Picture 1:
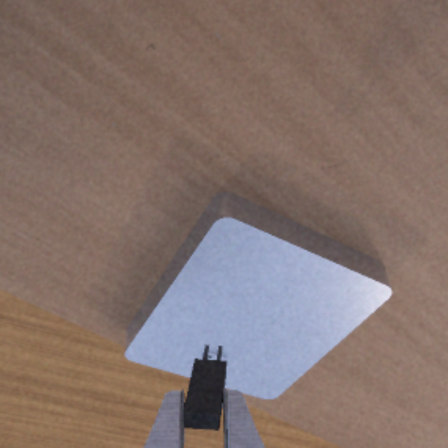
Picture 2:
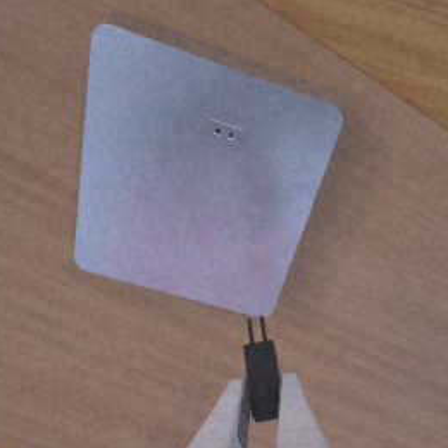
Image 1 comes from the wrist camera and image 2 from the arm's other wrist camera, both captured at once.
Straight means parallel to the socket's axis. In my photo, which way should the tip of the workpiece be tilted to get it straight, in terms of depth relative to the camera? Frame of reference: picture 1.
Toward the camera

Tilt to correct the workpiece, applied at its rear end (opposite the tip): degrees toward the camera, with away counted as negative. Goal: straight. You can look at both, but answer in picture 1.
-19°

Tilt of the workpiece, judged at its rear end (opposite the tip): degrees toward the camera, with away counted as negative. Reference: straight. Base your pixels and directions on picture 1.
19°

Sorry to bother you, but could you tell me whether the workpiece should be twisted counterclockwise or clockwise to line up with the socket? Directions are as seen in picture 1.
Clockwise

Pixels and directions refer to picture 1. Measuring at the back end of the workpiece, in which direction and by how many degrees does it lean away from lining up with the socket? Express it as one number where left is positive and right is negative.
+6°

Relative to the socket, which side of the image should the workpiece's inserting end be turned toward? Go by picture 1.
Left

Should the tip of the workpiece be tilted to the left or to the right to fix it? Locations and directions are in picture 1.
The tip should be tilted to the left.

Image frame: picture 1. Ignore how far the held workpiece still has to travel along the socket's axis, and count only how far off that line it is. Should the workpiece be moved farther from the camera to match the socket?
Yes
